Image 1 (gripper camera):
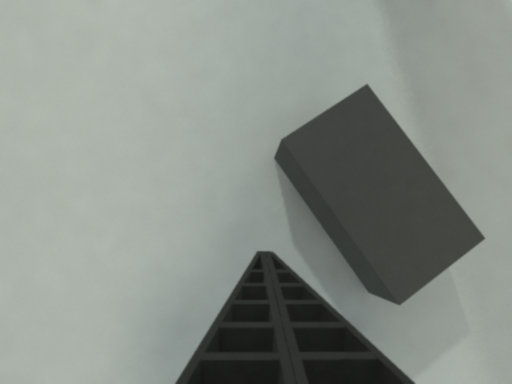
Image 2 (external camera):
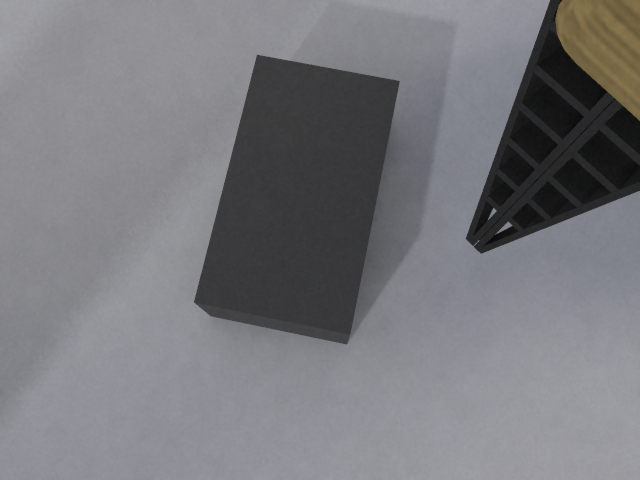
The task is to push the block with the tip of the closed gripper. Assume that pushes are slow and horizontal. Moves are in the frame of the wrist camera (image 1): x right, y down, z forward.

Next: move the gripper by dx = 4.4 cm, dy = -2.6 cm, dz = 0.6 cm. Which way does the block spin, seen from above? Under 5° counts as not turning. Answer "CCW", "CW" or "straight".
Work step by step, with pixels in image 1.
The push goes from [264, 258] to [365, 195].
In image 1, it goes mostly right.
The center of mass is at [367, 193]. Projected to the push's height, it's at [375, 191].
The push's line passes through the center of mass.
Pushing right, through the center of mass, slides it with almost no turn.
Answer: straight

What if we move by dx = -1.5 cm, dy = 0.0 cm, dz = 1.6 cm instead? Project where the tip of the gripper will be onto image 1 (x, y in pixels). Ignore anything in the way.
[231, 250]

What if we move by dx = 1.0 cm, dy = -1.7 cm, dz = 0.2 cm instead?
[289, 216]

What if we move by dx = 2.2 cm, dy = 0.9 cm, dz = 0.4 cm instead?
[315, 278]
